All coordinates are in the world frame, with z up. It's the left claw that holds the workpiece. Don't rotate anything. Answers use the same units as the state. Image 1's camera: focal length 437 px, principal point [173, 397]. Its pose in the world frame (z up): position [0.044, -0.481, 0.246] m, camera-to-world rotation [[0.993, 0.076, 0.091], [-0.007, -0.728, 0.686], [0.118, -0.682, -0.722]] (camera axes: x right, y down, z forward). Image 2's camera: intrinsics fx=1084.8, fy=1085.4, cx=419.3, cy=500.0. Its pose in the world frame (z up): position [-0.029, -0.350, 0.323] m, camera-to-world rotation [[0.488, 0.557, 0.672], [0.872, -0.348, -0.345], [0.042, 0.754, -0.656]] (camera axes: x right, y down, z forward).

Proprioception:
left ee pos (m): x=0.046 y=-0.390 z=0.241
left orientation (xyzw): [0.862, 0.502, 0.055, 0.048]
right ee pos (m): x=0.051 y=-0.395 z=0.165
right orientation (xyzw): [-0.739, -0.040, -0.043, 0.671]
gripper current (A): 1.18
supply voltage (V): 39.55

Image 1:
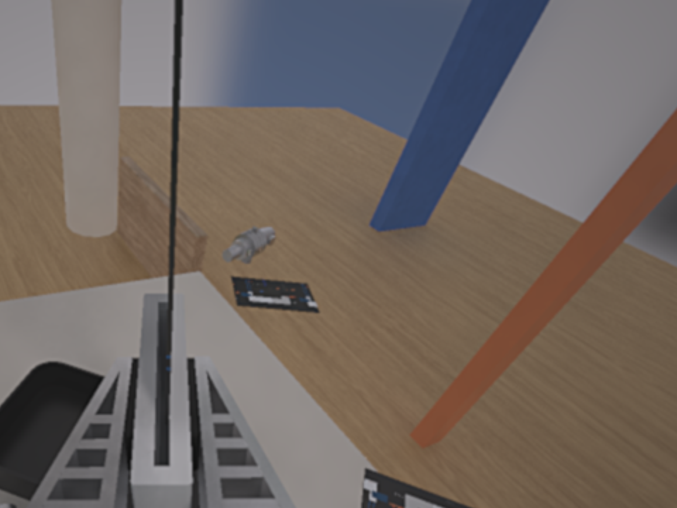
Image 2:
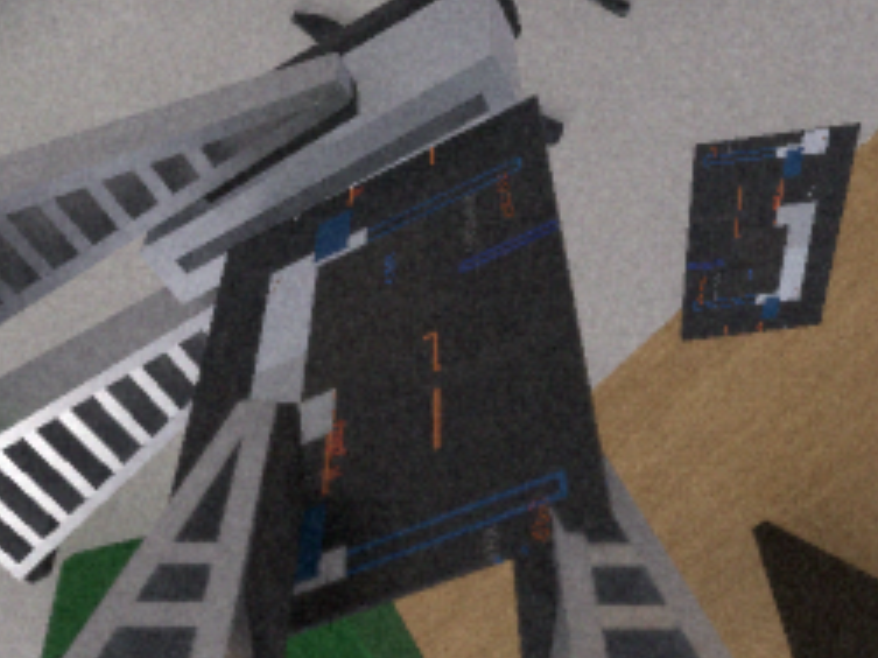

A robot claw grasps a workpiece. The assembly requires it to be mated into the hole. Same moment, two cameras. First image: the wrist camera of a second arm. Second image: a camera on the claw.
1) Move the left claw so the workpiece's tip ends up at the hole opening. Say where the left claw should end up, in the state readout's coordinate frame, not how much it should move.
x=0.045 y=-0.398 z=0.240
